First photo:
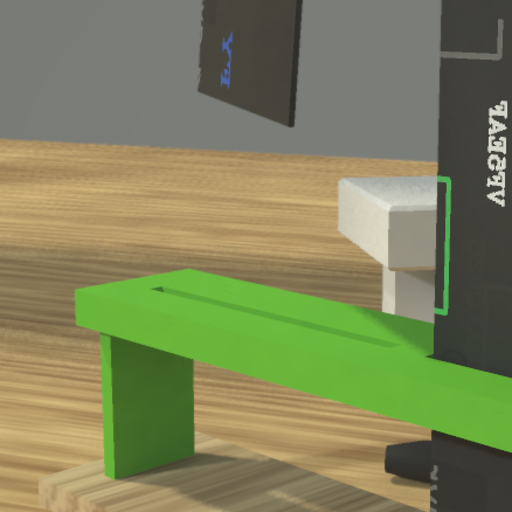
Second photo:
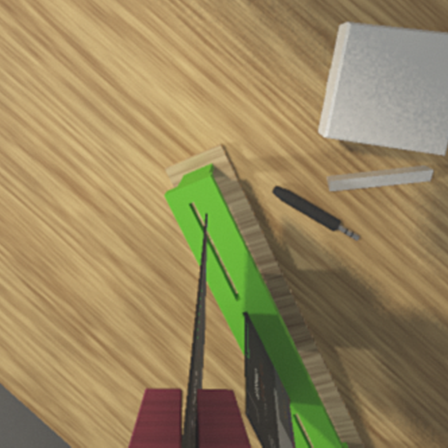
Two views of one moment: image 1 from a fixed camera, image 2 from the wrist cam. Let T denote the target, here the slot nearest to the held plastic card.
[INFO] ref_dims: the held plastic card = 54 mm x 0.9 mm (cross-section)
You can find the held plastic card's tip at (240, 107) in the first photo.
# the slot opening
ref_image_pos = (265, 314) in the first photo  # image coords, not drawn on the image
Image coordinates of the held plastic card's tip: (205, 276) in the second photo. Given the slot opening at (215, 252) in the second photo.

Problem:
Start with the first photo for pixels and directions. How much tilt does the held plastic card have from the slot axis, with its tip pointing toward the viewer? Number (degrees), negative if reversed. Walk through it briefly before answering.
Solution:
If it were straight, the held plastic card would be seen about 85° from end-on
It's seen about 85° from end-on
Its rear end leans 85 - 85 = 0°
Answer: 0
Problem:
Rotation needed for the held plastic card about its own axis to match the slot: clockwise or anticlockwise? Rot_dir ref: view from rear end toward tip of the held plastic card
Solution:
anticlockwise
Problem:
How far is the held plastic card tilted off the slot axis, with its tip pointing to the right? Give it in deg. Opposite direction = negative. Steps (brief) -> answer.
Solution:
Tip at (240, 107)
10 mm back along its center line: (243, 44)
If it were straight, that would be at (239, 44)
The difference has a component of 4.2 px to the right
At about 6.35 px/mm, that's 4.2 / 6.35 = 0.7 mm
Its rear end leans asin(0.7 / 10) = 4° that way, so its tip points to the left
Answer: -4
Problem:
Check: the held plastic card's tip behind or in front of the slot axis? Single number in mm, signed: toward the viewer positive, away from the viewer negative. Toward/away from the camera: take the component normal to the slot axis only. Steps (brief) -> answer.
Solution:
The first photo: tip at (240, 107), slot at (265, 314)
The second photo: tip at (205, 276), slot at (215, 252)
Let g be the gap along the axis, d the offset away from the first photo's camera, and s the offset to the right in the first photo
s ≈ -3.7 mm
In the first photo it looks 33.1 mm out along the axis: 0.97 g + 0.24 d = 33.1
In the second photo it looks 9.5 mm out along the axis: 0.5 g - 0.85 d + 0.14 s = 9.5
Solving: g = 32.3 mm, d = 7.2 mm
Answer: -7.2
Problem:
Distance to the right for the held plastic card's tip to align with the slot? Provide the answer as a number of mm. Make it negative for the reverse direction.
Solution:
3.7
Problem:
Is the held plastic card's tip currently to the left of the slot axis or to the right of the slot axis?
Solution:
left
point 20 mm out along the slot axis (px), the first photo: (264, 190)
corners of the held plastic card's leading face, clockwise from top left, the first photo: (199, 92), (204, 92), (291, 126), (285, 126)
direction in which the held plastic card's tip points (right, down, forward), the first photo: [-0.08, 0.97, 0.21]
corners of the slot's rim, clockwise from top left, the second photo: (188, 203), (193, 201), (241, 299), (236, 301)
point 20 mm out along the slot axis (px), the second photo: (211, 276)
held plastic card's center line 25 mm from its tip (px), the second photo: (201, 322)
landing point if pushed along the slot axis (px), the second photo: (212, 237)
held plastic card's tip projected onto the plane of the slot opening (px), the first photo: (242, 304)
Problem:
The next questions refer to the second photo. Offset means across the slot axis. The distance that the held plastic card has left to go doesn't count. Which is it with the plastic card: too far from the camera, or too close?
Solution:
Too close to the camera, 7.7 mm.
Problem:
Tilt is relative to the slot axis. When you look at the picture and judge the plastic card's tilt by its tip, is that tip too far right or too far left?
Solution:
The tip is too far left.
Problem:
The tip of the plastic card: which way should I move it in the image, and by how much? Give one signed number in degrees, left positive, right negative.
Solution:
-4°
